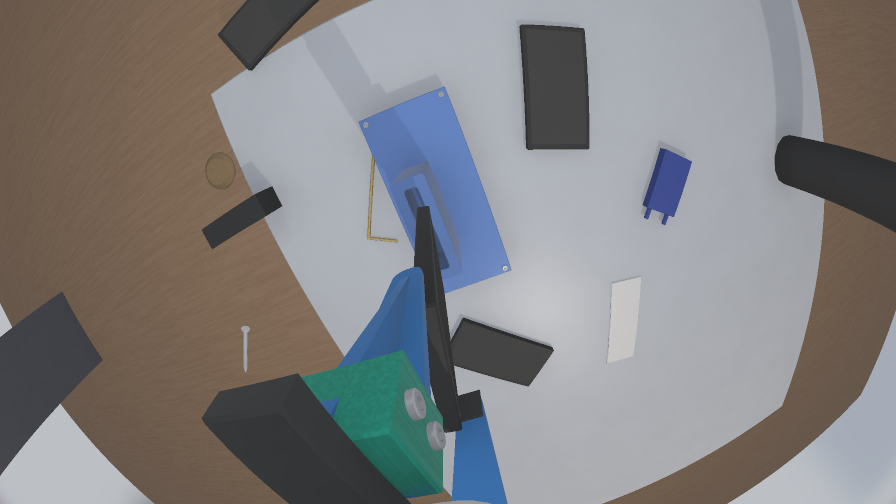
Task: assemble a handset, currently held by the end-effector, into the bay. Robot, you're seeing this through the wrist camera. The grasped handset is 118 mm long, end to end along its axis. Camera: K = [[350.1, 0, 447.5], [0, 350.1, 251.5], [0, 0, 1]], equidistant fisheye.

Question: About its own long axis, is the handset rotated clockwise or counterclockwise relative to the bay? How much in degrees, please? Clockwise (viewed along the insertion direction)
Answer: Clockwise, 12 degrees
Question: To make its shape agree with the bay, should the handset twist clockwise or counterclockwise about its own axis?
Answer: Counterclockwise
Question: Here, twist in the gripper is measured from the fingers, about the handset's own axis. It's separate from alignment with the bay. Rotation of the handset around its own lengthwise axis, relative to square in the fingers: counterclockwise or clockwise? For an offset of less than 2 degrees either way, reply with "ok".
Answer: Clockwise
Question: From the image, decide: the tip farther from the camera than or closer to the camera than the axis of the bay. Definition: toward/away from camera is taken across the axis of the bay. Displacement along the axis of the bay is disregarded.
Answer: Farther
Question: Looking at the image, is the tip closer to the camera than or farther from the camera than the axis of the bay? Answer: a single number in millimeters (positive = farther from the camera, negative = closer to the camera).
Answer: 6.3
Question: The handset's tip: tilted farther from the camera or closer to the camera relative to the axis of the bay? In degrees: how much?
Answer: 0 degrees
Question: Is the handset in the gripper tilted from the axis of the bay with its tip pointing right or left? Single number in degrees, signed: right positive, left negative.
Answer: -3
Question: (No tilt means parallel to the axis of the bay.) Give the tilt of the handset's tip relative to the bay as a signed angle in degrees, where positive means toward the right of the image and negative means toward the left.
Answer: -3°
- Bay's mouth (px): [427, 230]
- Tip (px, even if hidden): [431, 252]
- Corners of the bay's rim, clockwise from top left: [403, 191], [416, 186], [450, 267], [437, 271]
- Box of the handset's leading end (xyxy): [418, 206, 443, 293]
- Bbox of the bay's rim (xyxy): [403, 186, 450, 271]
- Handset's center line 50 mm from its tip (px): [433, 288]
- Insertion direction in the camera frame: [-0.01, -0.37, 0.93]
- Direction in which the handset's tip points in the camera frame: [-0.07, -0.38, 0.92]
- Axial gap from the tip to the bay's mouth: 23.8 mm
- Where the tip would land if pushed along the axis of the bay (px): [432, 239]
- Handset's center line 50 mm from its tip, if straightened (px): [428, 287]
